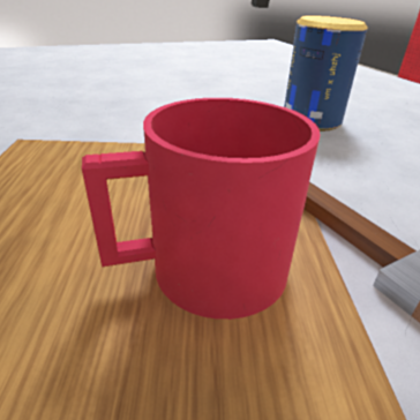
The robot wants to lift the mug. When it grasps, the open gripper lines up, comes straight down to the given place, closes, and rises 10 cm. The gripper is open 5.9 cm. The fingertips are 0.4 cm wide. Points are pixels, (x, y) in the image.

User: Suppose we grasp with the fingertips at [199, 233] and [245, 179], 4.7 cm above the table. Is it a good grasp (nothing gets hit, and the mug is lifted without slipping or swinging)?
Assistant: No.
